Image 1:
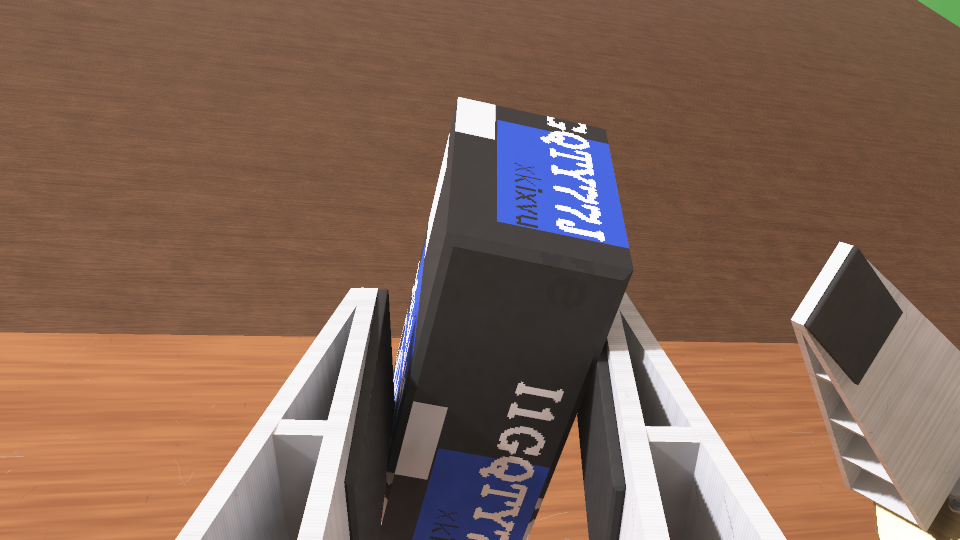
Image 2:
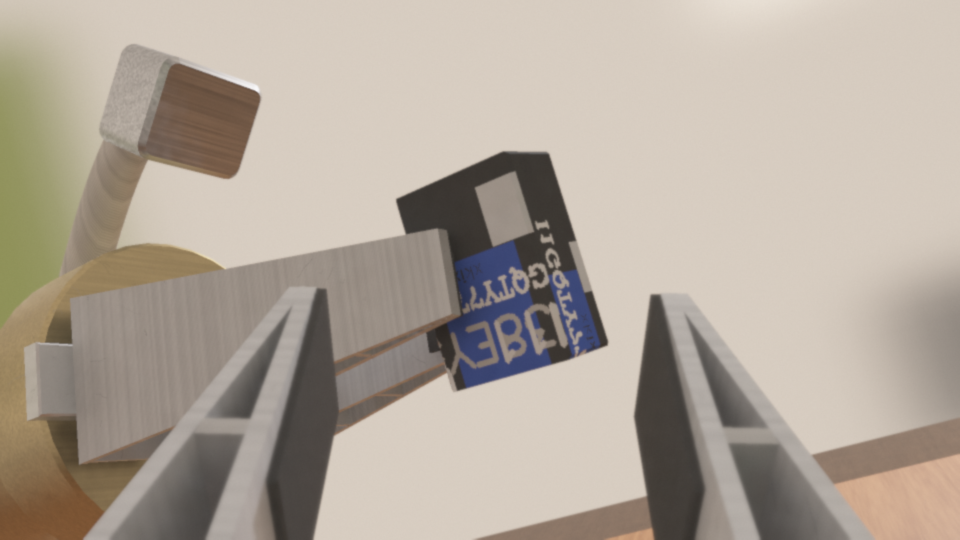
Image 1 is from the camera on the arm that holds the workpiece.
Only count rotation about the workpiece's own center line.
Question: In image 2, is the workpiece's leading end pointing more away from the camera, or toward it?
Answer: toward

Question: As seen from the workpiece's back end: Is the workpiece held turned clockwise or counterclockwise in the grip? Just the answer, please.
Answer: clockwise

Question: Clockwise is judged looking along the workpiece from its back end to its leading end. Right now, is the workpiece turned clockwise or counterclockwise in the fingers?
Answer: clockwise
